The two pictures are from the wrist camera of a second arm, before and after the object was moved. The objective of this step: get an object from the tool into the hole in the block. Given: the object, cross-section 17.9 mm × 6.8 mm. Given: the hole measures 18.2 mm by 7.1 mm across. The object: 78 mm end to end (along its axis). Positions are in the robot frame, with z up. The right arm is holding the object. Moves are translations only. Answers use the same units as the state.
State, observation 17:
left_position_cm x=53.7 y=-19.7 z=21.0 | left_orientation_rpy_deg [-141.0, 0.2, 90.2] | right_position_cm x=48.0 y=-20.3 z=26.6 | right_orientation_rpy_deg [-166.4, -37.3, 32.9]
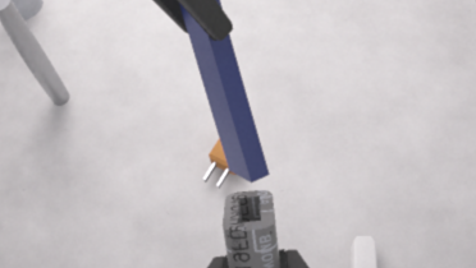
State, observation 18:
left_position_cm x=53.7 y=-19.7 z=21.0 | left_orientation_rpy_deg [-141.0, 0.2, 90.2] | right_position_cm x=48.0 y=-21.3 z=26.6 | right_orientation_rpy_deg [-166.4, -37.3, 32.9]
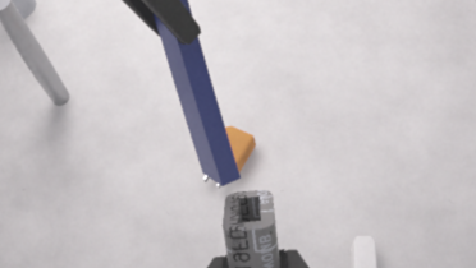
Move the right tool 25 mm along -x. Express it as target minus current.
x=-2.5 y=0.0 z=0.0
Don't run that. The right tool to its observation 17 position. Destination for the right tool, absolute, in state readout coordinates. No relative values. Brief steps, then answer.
Now at x=48.0 y=-21.3 z=26.6
Move by x=0.0 y=1.0 z=0.0
x: 48.0 + 0.0 = 48.0
y: -21.3 + 1.0 = -20.3
z: 26.6 + 0.0 = 26.6
So: x=48.0 y=-20.3 z=26.6
